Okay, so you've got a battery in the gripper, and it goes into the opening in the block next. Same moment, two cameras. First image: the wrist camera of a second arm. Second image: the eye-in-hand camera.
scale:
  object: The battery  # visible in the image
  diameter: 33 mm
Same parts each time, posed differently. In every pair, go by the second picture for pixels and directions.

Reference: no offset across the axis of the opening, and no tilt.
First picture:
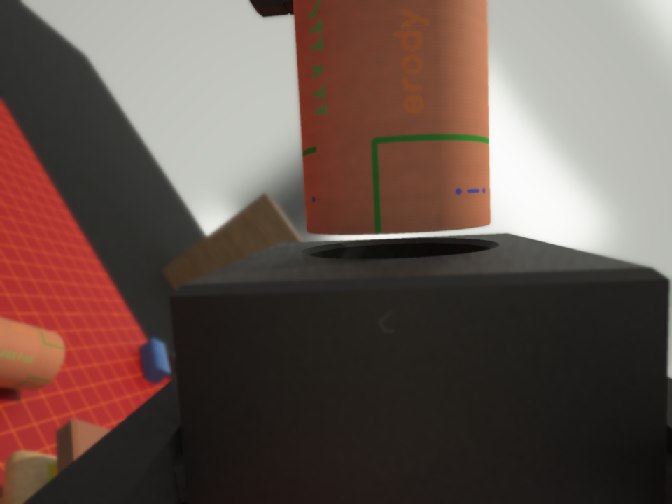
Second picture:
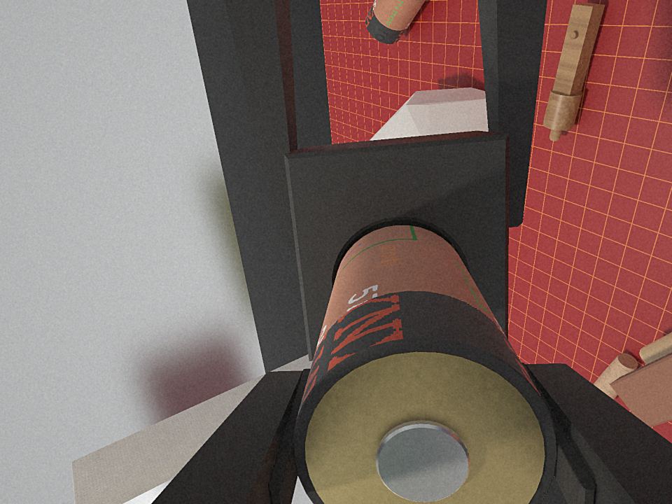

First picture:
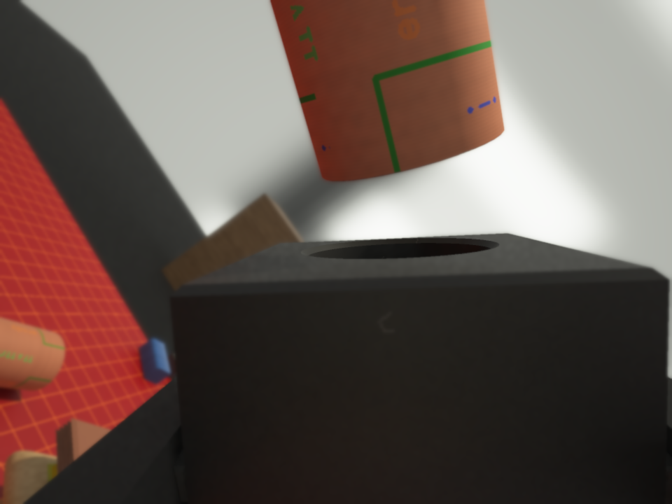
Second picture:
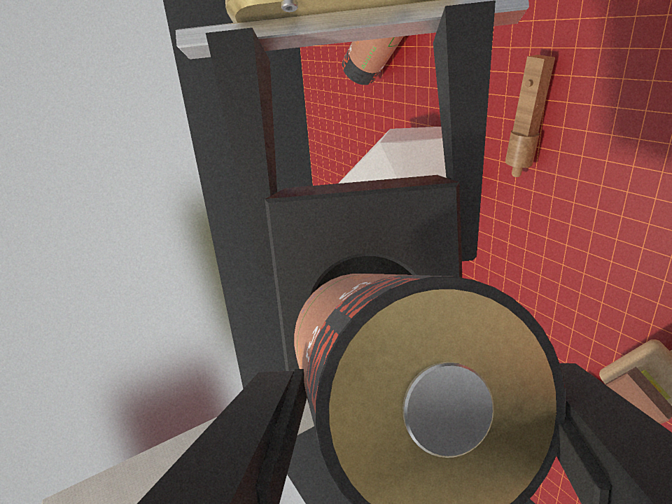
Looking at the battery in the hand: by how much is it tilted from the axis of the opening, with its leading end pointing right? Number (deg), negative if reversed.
-11
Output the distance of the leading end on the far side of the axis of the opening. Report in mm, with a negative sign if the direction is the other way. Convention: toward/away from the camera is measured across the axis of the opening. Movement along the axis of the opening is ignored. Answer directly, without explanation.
0.6
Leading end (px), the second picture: (358, 337)

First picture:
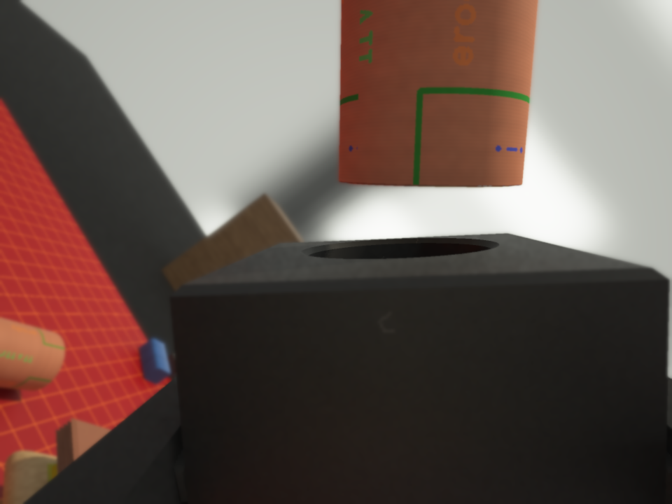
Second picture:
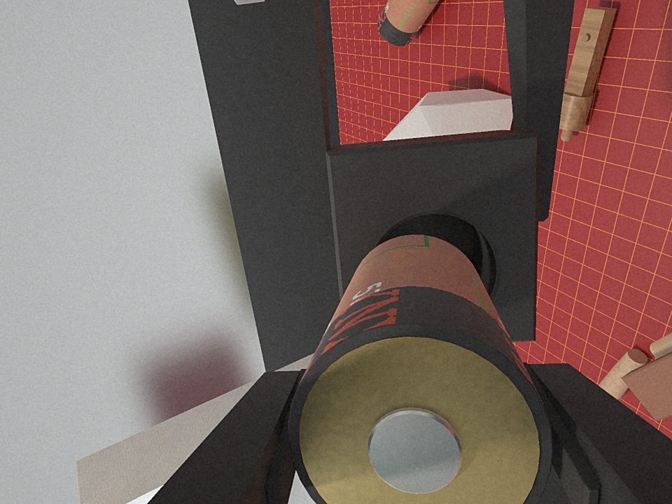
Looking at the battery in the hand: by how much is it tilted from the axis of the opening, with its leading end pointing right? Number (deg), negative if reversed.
3
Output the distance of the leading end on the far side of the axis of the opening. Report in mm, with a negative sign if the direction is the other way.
0.9
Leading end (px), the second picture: (415, 298)

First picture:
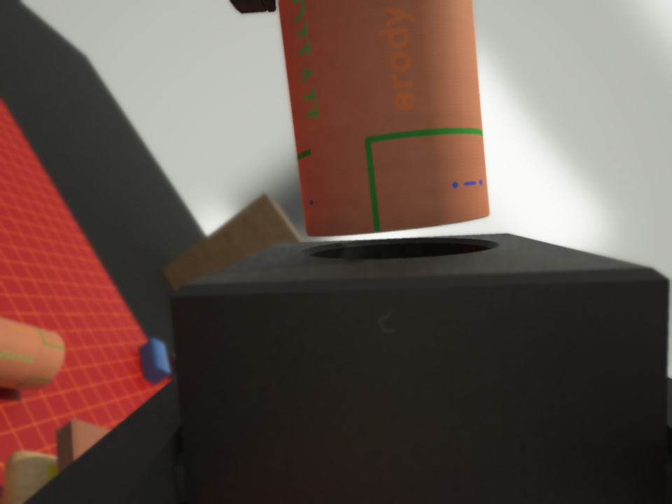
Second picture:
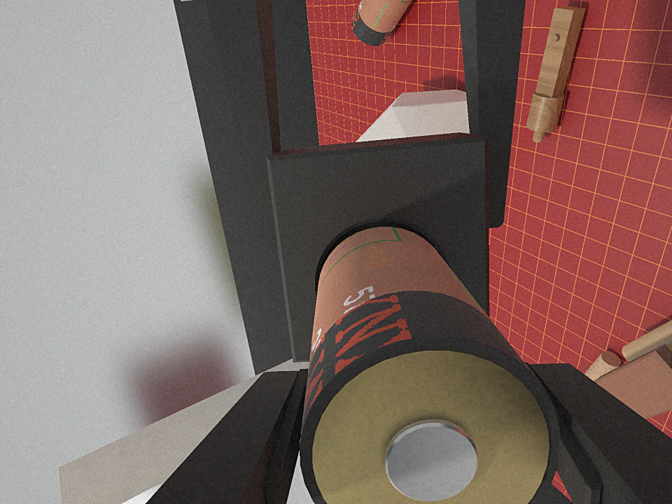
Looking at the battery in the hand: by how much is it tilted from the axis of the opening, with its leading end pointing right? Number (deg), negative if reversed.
-4
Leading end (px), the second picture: (383, 290)
